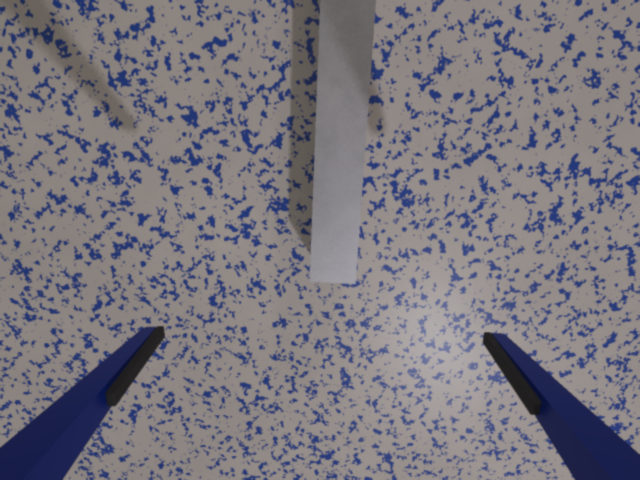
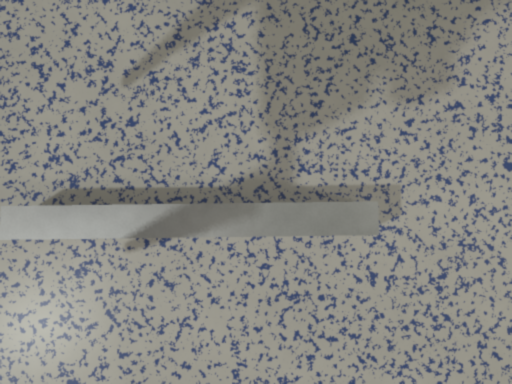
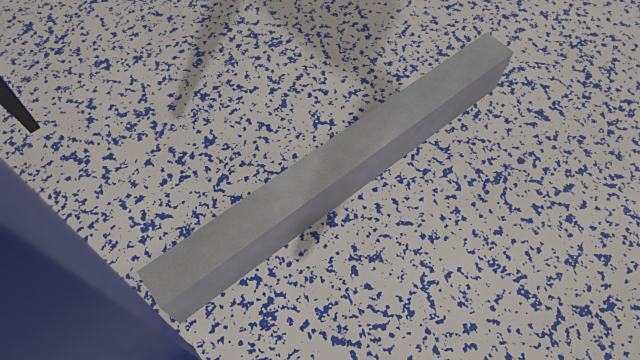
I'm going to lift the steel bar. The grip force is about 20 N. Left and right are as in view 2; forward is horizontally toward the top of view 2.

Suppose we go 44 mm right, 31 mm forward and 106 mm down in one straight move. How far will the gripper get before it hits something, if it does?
About 96 mm
